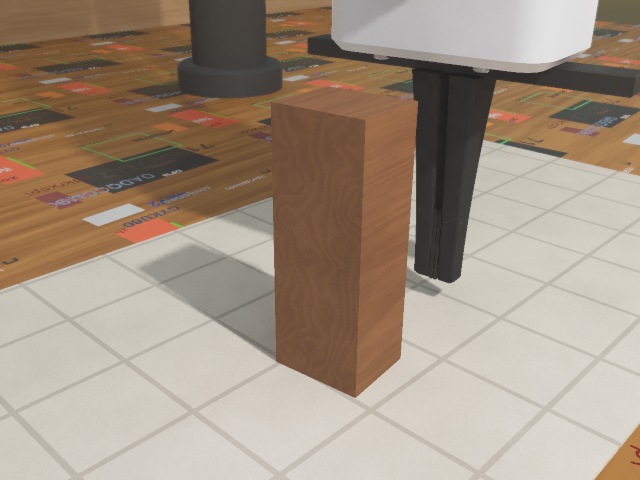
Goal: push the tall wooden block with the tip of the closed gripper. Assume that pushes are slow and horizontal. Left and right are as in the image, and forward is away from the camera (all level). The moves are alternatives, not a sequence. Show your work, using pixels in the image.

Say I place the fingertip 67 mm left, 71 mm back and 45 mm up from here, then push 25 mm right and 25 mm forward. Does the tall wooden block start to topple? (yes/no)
Center of mass: (341, 241)
Path: (226, 245) to (325, 209)
The push is 53 mm up, and the edge of the base is 13 mm past the center of mass.
Tipping takes table friction over about 0.2, and most tables have more.
Answer: yes

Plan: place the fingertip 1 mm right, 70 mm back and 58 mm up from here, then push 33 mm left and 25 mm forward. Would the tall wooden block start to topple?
Center of mass: (341, 241)
Path: (503, 196) to (359, 163)
The push is 67 mm up, and the edge of the base is 15 mm past the center of mass.
Tipping takes table friction over about 0.2, and most tables have more.
Answer: Yes.
